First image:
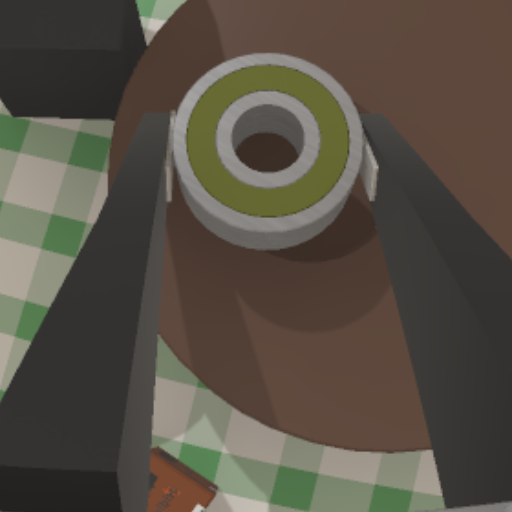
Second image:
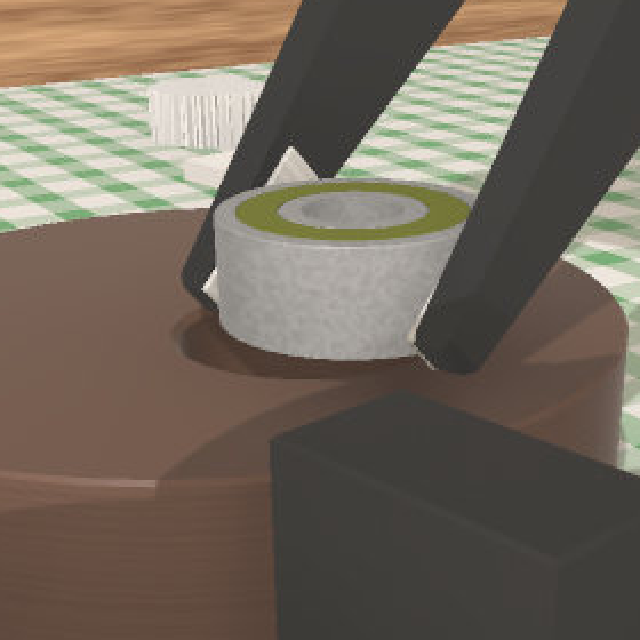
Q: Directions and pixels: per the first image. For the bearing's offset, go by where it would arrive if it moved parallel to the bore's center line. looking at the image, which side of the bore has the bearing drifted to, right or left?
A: left

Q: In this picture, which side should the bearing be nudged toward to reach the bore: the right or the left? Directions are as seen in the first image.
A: It should be nudged toward the right.
